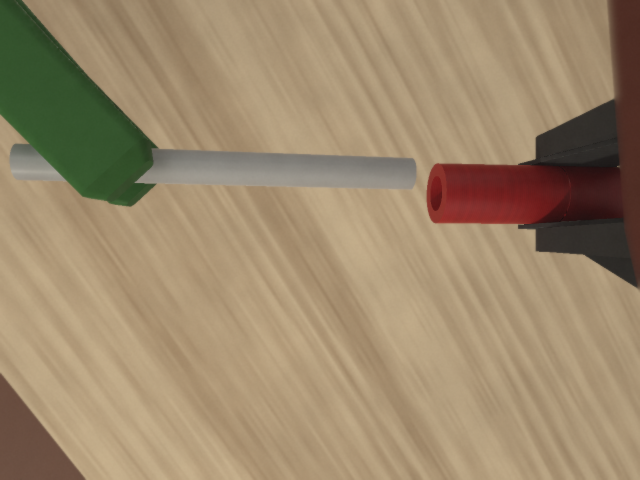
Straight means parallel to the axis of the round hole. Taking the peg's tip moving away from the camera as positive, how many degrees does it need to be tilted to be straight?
-4°
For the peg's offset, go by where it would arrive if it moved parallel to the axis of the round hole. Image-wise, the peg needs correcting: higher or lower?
Lower
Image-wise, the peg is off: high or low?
High
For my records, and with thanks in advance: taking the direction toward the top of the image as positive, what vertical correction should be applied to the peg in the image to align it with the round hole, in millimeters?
-2.8 mm
